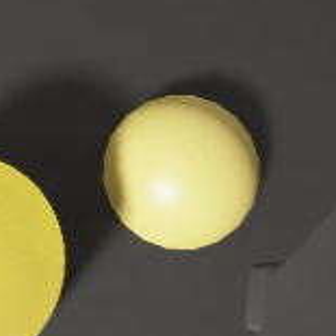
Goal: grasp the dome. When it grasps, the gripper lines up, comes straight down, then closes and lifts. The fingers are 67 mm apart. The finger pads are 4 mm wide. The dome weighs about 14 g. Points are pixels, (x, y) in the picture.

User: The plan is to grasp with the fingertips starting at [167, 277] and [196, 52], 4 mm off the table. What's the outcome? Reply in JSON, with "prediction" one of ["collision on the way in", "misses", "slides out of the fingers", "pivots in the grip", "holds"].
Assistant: {"prediction": "holds"}
